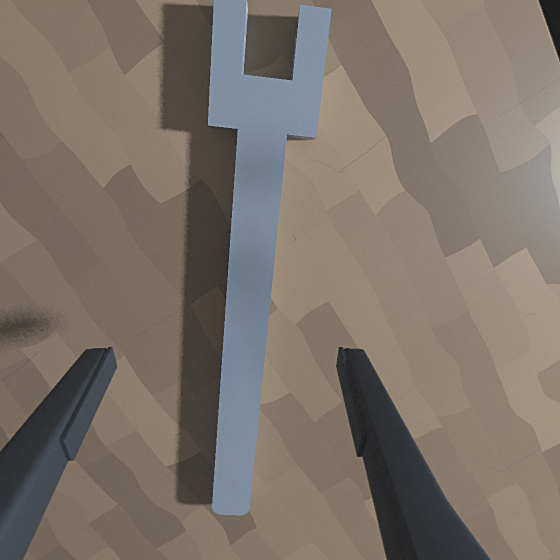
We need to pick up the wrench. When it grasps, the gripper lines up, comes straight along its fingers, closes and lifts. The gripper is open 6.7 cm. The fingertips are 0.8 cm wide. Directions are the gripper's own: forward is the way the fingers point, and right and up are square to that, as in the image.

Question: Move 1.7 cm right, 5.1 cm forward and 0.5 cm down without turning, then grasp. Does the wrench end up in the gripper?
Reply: No

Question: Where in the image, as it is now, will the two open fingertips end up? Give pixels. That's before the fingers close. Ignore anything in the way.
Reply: [197, 283] and [355, 284]

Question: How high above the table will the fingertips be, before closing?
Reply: 1.5 cm
